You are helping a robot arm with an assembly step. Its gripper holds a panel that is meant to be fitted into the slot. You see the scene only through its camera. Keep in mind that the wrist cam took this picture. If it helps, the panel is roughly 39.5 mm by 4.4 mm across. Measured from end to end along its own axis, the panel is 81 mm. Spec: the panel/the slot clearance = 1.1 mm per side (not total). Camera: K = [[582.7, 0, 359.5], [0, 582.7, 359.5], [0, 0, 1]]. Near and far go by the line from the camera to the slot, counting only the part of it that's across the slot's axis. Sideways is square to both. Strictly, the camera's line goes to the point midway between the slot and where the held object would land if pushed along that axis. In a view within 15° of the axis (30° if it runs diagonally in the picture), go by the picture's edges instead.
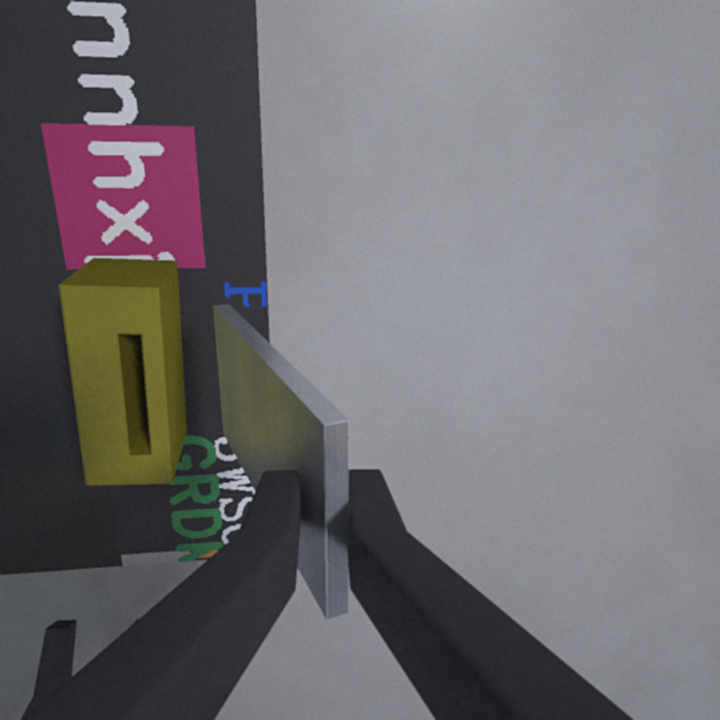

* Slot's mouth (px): (134, 398)
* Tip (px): (225, 371)
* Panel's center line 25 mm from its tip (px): (249, 403)
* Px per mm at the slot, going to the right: 3.4
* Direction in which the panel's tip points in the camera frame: [-0.43, -0.31, 0.85]
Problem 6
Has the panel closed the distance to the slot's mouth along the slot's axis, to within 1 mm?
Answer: No
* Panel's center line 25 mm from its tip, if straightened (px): (218, 411)
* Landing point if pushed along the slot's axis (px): (228, 355)
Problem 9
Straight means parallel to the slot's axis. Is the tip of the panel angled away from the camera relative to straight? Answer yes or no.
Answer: yes
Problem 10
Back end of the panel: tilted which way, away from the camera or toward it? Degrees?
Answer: Toward the camera, 10°
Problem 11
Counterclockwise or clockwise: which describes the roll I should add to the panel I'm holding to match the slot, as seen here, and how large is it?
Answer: Clockwise, 2°.
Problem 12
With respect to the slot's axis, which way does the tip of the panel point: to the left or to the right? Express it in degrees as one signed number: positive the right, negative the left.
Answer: -15
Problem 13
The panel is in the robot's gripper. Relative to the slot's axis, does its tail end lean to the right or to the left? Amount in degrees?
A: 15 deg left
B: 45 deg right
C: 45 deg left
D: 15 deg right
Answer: D
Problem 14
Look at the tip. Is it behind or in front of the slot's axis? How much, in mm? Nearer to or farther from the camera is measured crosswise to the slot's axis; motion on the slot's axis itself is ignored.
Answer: 23.7 mm in front
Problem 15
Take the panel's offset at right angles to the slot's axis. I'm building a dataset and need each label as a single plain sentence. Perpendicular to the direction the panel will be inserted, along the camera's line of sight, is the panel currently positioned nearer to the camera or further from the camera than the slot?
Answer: It is positioned nearer to the camera.
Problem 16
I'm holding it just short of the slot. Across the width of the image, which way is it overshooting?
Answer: To the right.
